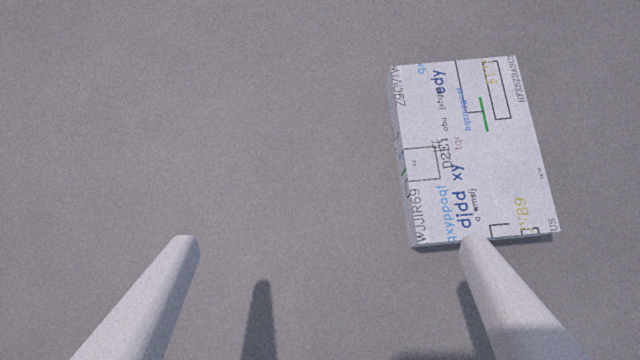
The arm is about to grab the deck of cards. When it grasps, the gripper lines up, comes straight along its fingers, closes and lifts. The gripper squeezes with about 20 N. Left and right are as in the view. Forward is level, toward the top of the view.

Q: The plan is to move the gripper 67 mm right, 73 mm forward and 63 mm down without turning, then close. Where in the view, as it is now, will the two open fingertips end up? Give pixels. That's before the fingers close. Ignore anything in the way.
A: (375, 117) and (533, 116)

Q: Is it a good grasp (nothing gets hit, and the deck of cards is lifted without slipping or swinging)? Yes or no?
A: Yes

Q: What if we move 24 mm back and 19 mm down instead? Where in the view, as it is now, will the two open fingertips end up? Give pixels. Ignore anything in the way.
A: (210, 320) and (448, 322)

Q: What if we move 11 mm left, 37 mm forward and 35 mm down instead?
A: (208, 169) and (399, 168)

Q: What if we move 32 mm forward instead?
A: (206, 152) and (450, 151)

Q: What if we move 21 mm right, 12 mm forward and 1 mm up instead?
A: (263, 208) and (522, 208)
